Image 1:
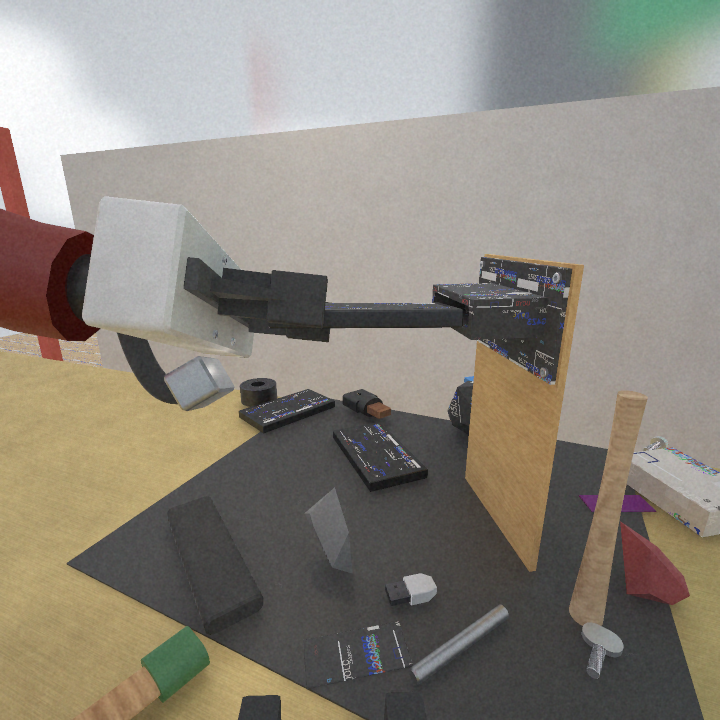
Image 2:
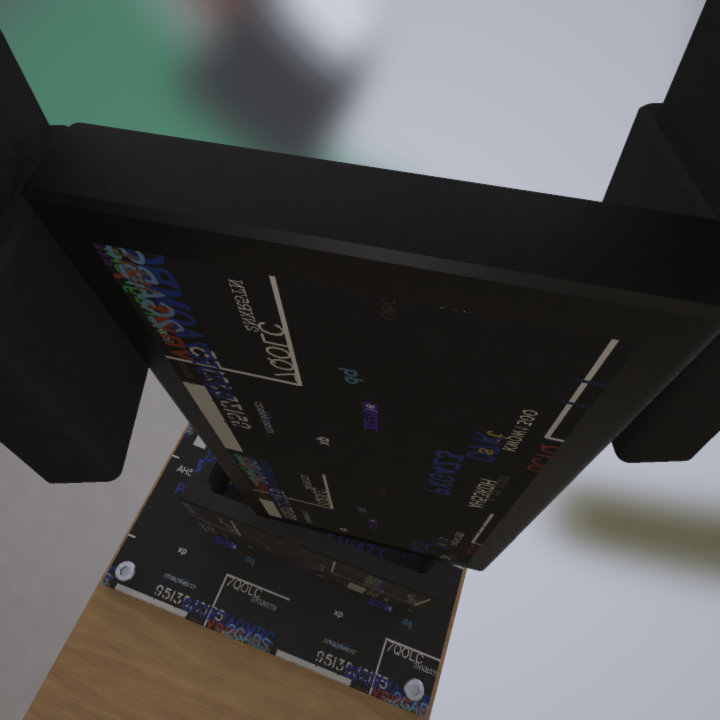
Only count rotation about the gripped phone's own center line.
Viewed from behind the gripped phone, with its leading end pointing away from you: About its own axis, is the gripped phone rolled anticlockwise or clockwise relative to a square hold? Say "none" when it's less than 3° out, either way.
clockwise

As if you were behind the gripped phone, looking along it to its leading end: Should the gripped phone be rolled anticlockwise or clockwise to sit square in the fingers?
anticlockwise

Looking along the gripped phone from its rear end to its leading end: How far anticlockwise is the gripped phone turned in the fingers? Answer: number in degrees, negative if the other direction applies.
-15.6

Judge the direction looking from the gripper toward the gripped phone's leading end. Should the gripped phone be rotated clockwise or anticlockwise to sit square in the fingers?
anticlockwise
